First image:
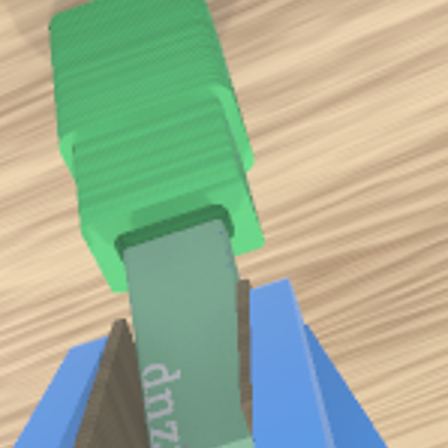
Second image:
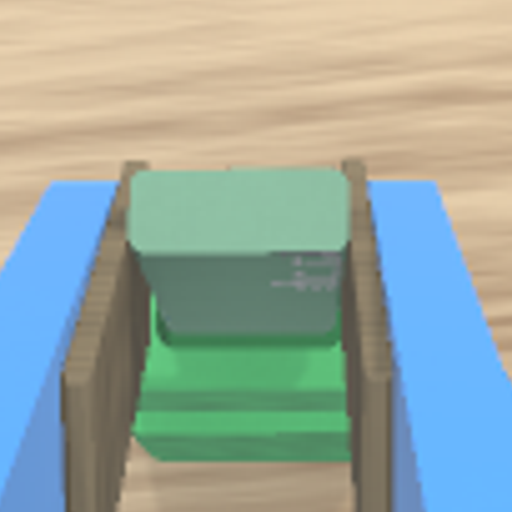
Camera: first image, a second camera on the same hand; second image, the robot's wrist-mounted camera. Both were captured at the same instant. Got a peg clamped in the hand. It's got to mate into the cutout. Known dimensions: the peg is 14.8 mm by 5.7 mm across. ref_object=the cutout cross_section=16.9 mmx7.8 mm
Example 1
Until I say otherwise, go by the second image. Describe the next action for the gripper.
It's lined up and straight, so slide it straight in.
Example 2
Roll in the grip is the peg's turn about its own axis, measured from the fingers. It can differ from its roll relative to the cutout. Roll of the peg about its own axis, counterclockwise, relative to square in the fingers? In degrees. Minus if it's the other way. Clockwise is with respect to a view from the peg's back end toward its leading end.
0.0
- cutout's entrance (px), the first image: (175, 237)
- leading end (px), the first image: (177, 247)
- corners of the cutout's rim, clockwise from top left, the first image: (109, 237), (223, 200), (238, 237), (128, 273)
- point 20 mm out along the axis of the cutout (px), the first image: (195, 342)
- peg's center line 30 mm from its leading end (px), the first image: (209, 416)
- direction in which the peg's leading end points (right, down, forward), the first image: [-0.17, -0.67, 0.73]
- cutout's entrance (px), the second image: (251, 305)
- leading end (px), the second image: (250, 300)
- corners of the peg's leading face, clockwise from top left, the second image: (166, 268), (335, 267), (336, 332), (165, 333)
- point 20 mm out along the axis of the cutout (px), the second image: (245, 263)
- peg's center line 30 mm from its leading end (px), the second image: (241, 230)
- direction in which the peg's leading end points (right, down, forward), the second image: [-0.01, 0.30, 0.95]
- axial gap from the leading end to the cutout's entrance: 2.0 mm
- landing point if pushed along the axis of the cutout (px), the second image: (251, 304)
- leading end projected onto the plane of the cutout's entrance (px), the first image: (175, 238)
